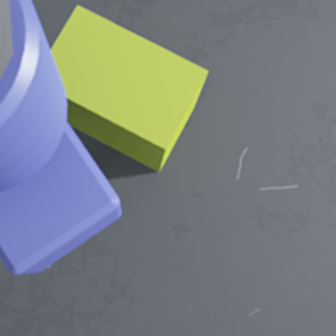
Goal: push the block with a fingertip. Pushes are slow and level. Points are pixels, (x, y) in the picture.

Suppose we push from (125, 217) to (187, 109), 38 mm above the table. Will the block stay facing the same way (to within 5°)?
No
